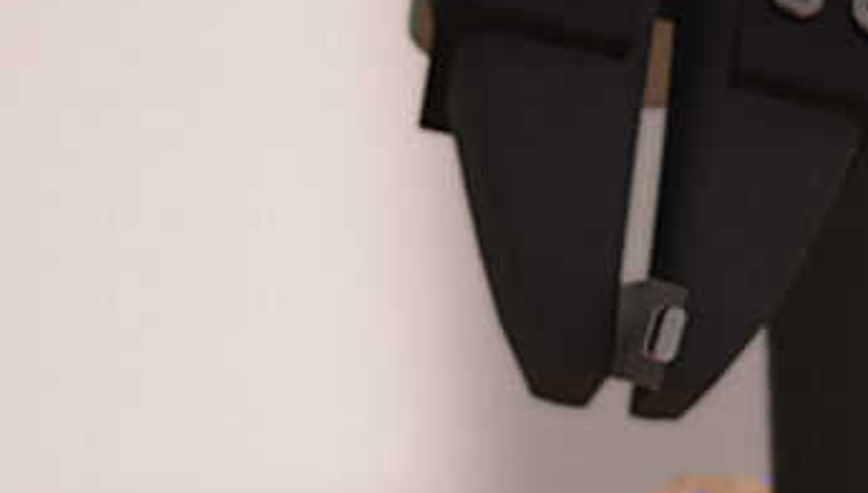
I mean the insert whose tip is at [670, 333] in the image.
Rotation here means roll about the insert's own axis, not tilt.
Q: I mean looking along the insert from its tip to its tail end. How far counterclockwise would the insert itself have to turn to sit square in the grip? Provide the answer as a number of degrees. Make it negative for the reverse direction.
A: 6
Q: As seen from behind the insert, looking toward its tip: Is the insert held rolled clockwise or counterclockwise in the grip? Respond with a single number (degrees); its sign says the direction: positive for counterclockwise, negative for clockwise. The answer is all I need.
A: 6
